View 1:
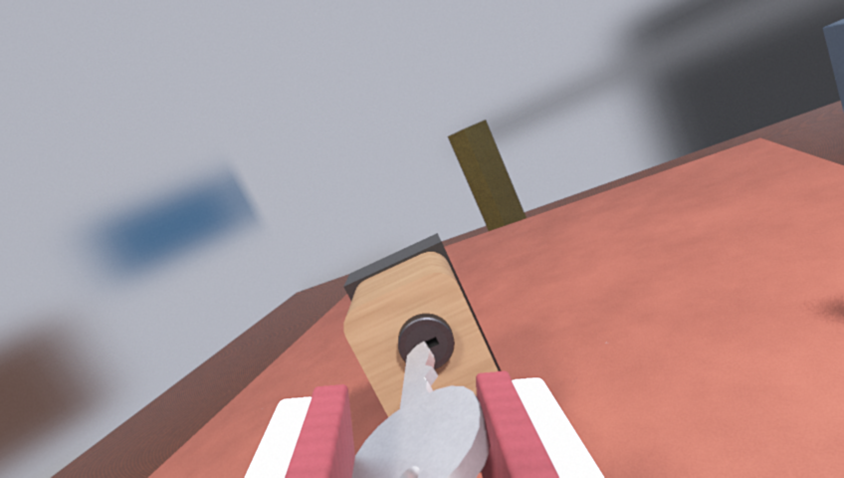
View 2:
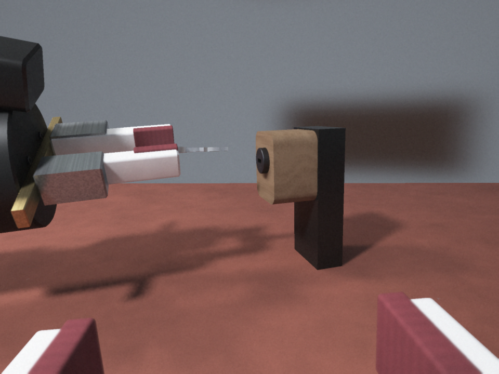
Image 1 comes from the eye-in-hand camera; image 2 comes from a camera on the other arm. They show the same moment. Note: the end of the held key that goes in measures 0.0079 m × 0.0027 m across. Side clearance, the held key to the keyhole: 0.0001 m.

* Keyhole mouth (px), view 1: (426, 345)
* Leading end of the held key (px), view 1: (423, 347)
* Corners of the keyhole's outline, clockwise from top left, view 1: (413, 346), (435, 336), (439, 343), (417, 354)
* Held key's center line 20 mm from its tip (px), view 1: (420, 385)
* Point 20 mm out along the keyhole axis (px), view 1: (430, 375)
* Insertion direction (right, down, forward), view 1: [-0.05, -0.18, 0.98]
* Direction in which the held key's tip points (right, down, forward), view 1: [0.03, -0.17, 0.98]
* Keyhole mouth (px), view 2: (259, 160)
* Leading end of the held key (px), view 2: (227, 149)
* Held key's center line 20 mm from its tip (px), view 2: (199, 149)
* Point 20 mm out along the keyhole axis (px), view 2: (232, 162)
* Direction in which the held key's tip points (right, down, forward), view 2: [0.98, -0.04, 0.20]
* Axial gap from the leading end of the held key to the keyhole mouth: 24 mm
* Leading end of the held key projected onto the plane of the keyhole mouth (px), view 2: (260, 147)
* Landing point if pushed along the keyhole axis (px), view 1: (419, 315)
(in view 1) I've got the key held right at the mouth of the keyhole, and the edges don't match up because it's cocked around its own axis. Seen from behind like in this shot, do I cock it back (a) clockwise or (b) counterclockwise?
a
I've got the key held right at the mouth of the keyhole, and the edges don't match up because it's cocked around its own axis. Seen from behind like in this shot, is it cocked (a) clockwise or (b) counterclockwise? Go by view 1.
b
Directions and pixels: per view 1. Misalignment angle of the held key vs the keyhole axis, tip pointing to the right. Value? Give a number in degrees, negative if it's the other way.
4.1
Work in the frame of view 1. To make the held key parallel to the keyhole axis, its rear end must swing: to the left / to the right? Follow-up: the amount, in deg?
4.1 degrees right
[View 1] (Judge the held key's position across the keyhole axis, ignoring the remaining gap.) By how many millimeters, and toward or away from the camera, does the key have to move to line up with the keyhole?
10 mm away from the camera.
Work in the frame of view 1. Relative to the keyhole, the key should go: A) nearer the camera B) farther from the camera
B
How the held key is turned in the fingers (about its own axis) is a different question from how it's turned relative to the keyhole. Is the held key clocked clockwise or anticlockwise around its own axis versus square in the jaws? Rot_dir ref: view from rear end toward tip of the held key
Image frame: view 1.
Anticlockwise
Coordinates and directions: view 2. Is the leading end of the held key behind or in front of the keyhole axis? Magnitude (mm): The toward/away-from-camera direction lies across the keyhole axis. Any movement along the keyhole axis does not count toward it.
3 mm in front
